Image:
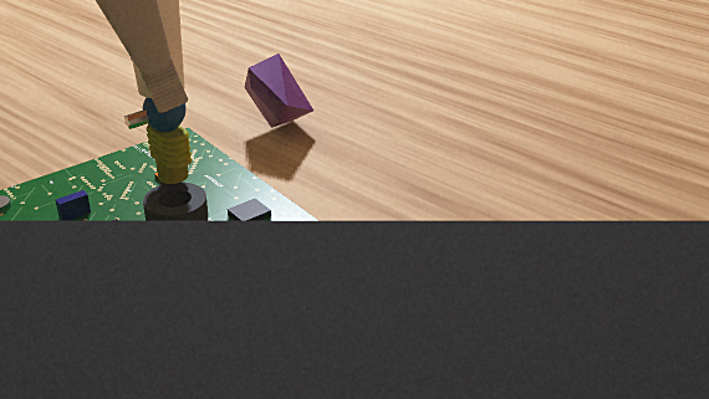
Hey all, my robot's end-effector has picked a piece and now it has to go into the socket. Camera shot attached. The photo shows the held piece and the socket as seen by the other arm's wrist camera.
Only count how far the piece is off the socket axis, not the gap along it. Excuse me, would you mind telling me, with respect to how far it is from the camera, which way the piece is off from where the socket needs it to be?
Too far from the camera
